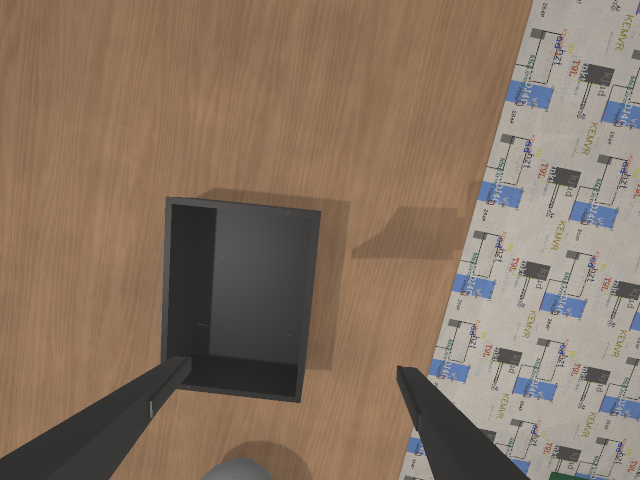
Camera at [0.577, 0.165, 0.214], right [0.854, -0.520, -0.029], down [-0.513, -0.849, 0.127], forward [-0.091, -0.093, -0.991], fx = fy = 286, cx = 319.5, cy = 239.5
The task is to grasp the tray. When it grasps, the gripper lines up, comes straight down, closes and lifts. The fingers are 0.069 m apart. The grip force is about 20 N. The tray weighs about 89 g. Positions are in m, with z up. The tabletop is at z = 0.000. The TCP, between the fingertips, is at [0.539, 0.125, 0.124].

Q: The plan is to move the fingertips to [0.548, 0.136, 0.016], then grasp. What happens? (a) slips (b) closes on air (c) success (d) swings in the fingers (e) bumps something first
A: c

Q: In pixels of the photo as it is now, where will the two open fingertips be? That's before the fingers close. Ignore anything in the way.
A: [266, 259] and [364, 263]
